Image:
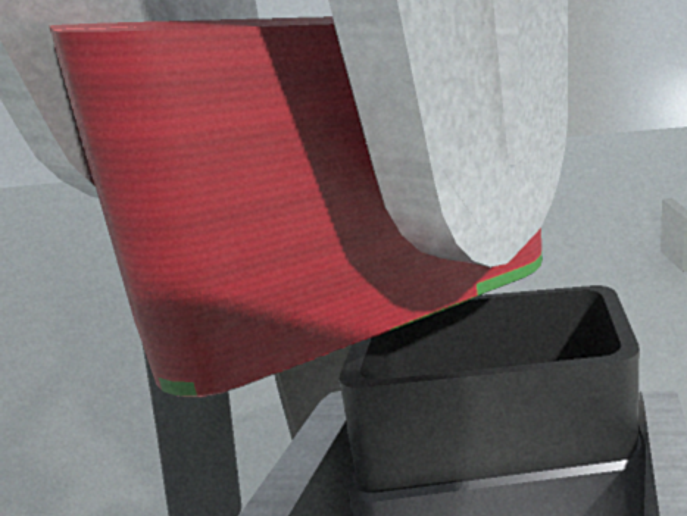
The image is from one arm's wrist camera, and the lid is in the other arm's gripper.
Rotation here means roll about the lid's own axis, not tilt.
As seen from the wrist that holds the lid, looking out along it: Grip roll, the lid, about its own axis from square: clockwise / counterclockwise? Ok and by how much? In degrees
clockwise, 27°
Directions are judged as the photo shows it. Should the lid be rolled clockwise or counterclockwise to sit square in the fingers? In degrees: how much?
counterclockwise, 27°
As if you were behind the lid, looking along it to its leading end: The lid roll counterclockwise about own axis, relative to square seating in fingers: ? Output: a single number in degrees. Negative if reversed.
-27
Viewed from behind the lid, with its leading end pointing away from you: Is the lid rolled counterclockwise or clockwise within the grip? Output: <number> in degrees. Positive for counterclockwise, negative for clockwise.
-27
